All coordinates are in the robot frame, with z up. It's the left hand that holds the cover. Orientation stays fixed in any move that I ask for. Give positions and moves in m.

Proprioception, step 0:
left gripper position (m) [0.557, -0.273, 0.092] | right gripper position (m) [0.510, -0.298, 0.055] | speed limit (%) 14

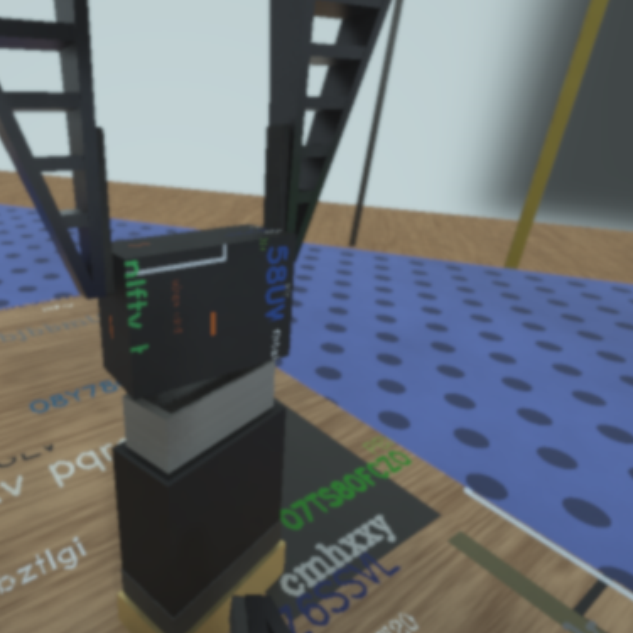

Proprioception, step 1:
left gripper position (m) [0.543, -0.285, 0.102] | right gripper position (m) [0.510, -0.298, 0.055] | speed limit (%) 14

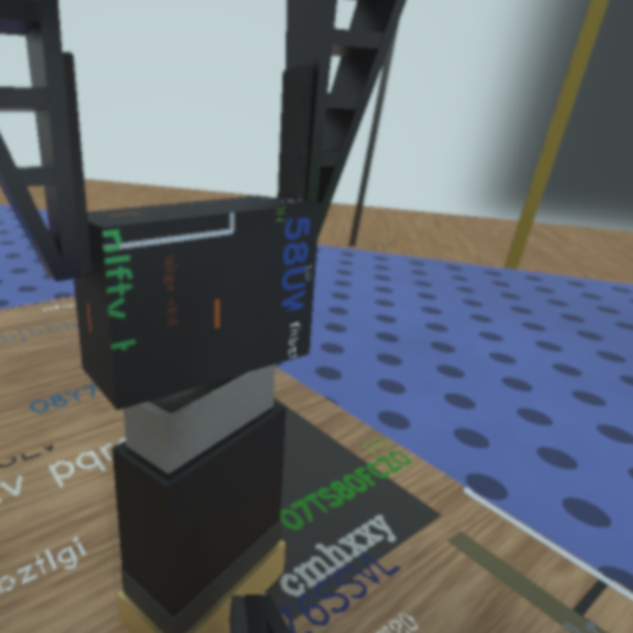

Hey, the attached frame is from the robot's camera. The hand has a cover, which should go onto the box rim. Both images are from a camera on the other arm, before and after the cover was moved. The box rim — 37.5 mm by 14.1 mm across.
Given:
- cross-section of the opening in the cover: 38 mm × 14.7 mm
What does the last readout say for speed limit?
14%
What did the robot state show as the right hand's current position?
[0.510, -0.298, 0.055]
